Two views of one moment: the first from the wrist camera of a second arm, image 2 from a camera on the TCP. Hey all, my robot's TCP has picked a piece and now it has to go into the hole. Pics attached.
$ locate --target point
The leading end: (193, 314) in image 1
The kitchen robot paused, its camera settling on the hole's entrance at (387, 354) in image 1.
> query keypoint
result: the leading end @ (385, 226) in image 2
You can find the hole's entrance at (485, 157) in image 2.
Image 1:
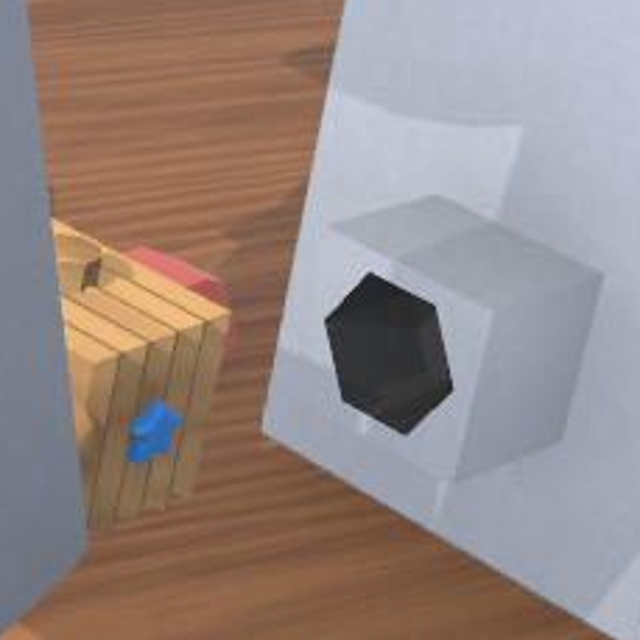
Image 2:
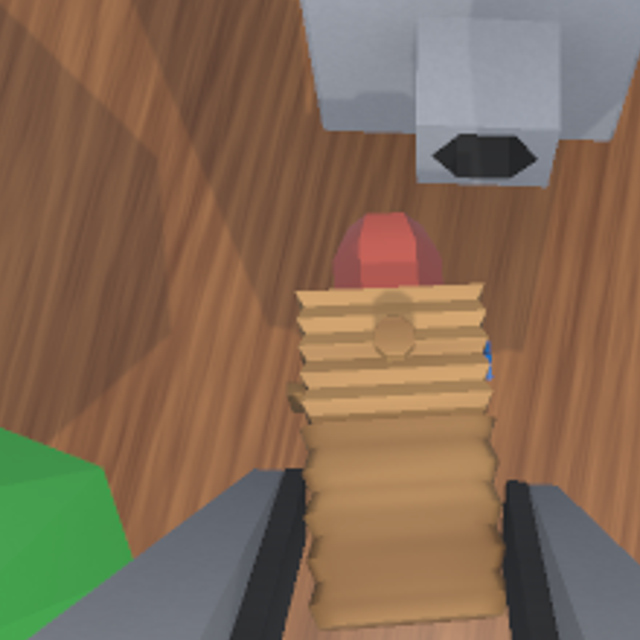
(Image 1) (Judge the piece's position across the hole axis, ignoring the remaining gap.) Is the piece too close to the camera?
No.
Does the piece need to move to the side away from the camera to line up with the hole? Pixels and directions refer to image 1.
No
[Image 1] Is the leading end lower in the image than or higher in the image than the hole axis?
Higher
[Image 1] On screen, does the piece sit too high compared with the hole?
Yes
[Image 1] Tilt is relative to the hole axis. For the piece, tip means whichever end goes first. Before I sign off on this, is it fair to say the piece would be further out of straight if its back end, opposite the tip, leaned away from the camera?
No
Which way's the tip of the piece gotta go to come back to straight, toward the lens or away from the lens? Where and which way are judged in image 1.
Toward
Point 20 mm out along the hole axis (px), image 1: (189, 421)
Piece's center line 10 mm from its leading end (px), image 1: (100, 349)
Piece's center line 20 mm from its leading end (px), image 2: (397, 406)
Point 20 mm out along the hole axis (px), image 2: (484, 331)
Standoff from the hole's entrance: 8.6 mm
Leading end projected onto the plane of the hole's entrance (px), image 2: (386, 152)
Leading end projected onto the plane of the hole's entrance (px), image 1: (275, 289)
